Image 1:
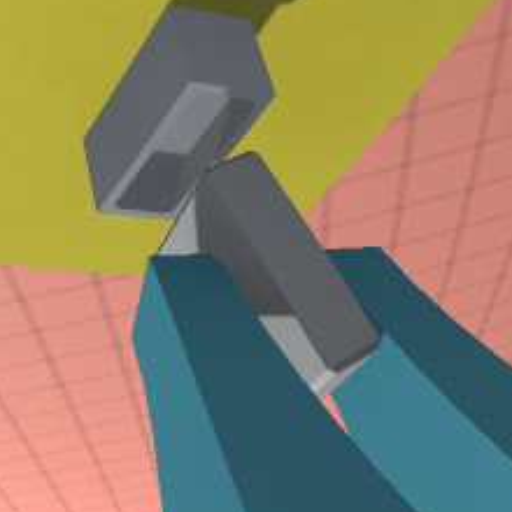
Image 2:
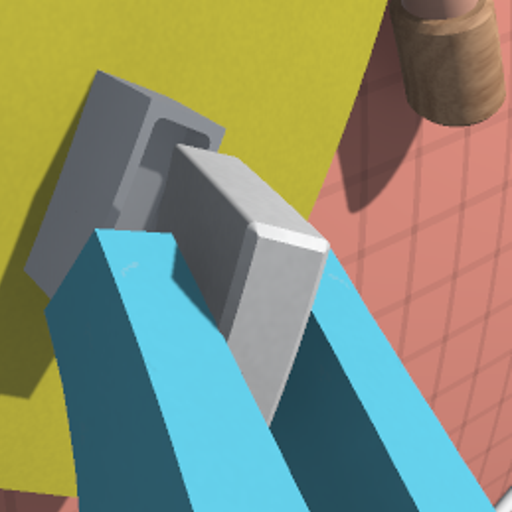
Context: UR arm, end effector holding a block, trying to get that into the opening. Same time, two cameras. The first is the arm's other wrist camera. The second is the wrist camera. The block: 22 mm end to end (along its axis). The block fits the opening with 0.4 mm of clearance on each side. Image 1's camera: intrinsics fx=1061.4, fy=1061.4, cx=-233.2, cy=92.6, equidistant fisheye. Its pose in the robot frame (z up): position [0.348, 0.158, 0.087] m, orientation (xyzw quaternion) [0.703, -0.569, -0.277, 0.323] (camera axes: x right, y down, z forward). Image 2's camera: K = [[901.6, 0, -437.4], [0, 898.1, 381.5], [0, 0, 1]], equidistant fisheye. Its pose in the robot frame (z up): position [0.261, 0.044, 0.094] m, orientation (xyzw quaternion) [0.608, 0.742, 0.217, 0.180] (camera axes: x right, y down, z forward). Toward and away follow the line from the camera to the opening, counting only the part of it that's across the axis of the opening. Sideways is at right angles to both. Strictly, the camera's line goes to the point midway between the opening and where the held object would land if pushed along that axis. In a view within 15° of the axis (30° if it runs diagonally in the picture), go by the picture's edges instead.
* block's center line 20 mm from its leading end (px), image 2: [245, 351]
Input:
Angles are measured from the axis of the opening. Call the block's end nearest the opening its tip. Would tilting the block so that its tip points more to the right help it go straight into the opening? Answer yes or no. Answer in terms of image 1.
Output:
yes
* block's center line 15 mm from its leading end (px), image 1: [276, 335]
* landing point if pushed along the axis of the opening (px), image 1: [184, 157]
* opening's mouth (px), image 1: [182, 157]
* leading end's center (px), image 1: [197, 209]
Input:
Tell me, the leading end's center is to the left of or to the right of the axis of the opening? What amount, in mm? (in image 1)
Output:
0 mm
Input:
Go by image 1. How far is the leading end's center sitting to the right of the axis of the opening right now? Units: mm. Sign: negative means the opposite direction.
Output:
0
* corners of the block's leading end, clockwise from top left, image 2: [177, 149], [231, 162], [183, 345], [132, 335]
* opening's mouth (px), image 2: [148, 222]
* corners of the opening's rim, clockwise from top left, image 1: [195, 91], [259, 101], [170, 213], [111, 207]
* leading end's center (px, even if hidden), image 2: [182, 251]
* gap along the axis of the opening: 6 mm
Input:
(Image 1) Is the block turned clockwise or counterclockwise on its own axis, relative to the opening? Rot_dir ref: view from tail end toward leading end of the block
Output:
counterclockwise
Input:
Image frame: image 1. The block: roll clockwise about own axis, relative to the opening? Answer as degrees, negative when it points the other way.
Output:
-11
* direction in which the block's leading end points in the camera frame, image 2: [0.38, -0.47, 0.80]
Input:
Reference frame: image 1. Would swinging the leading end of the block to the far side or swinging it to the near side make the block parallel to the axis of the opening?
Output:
far side
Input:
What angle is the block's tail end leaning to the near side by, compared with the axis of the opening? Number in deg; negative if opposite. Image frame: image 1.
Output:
-12
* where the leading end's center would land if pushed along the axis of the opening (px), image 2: [147, 222]
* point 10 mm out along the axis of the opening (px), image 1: [203, 241]
